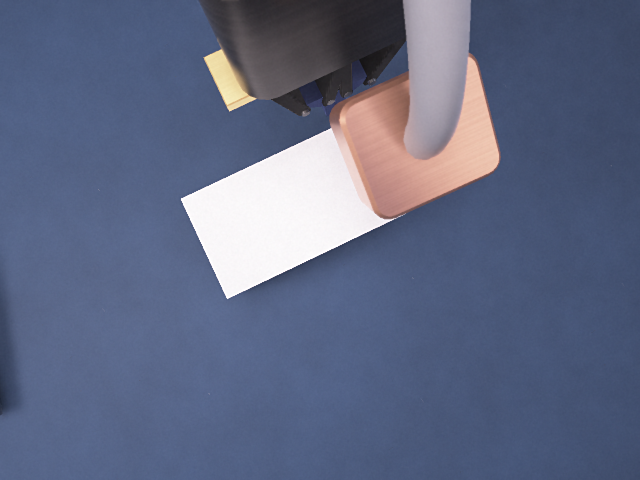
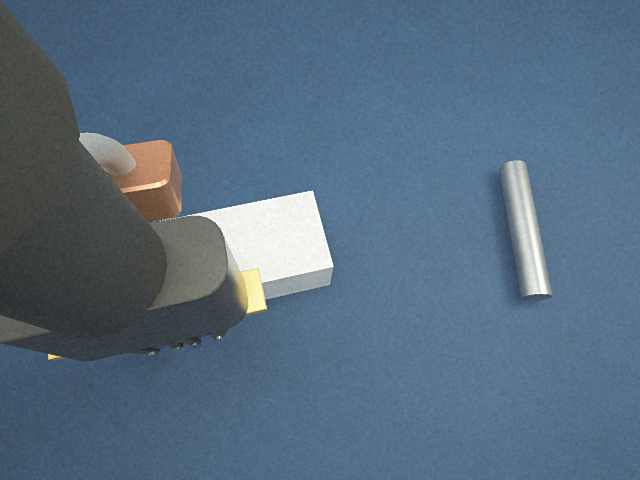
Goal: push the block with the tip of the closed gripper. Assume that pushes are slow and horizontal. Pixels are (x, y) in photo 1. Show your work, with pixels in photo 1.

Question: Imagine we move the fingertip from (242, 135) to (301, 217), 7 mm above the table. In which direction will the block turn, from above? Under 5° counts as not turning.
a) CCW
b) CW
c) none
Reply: Center of mass: (297, 210)
The line of the push goes through the center of mass.
That leaves almost no lever to turn it.
Answer: c
